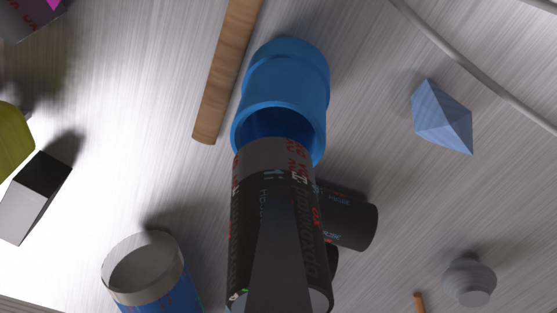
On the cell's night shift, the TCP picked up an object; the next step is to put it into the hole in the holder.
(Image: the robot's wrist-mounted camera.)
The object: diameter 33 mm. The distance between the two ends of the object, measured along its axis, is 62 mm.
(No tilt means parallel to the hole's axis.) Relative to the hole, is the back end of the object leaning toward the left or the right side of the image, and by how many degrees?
Toward the right side, 9 degrees

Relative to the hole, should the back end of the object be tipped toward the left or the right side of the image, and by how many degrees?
Toward the left side, 9 degrees

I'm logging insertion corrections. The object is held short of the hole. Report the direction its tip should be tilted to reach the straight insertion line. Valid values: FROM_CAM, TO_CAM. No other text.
FROM_CAM

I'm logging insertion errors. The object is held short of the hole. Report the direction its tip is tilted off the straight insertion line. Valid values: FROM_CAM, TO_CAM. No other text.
TO_CAM

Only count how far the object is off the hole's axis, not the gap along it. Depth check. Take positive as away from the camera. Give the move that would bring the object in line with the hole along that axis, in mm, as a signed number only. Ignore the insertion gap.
-4

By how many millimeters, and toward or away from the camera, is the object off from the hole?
4 mm away from the camera.
